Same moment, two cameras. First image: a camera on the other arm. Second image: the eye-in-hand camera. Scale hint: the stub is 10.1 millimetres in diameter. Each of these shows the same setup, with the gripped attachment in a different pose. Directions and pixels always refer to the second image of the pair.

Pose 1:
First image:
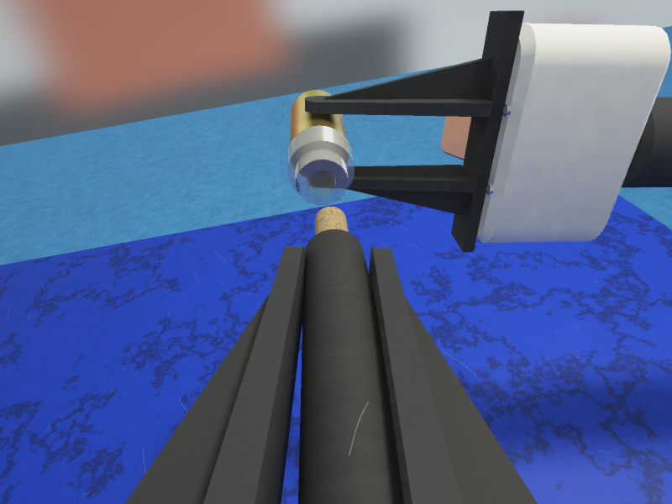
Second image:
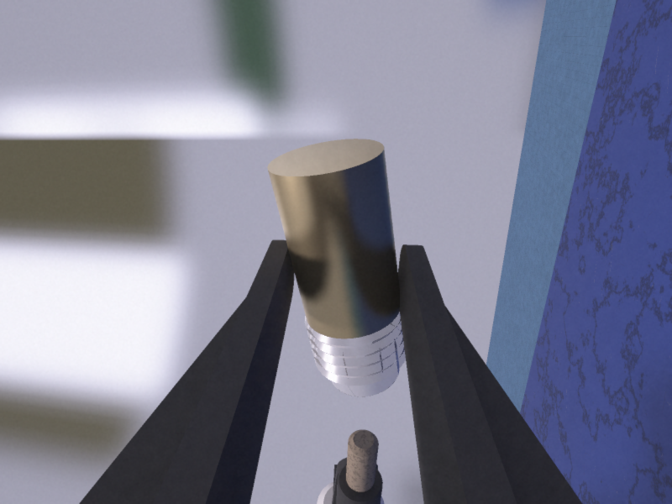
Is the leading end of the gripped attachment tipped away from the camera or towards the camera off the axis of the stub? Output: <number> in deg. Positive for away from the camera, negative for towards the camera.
0
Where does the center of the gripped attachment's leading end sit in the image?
(364, 370)

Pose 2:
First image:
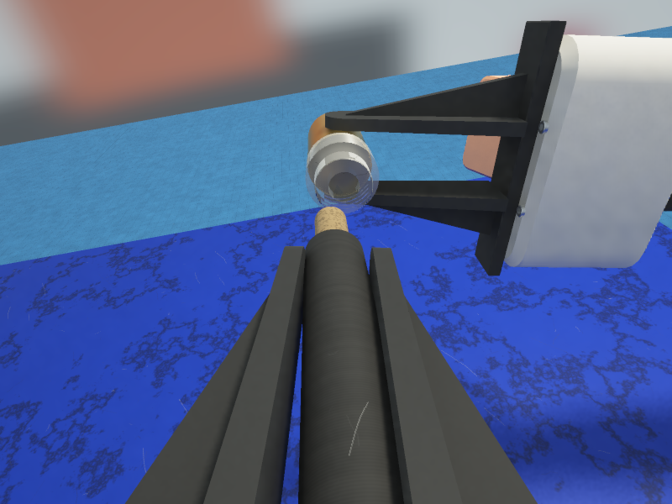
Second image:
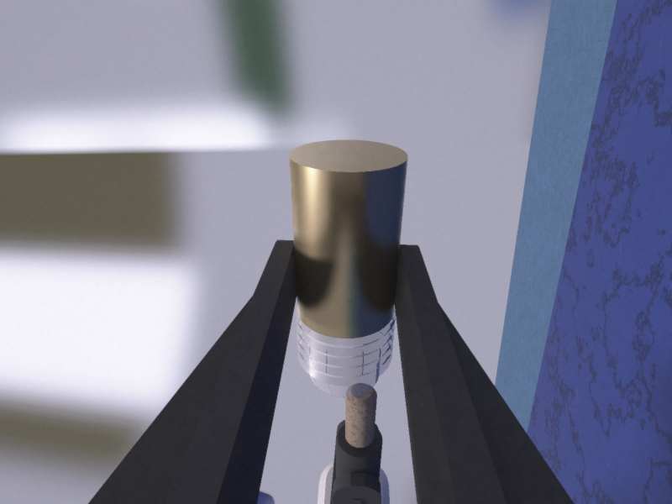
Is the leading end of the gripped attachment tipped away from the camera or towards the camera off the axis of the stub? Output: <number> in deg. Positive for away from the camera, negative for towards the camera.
0
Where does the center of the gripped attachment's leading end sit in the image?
(344, 371)
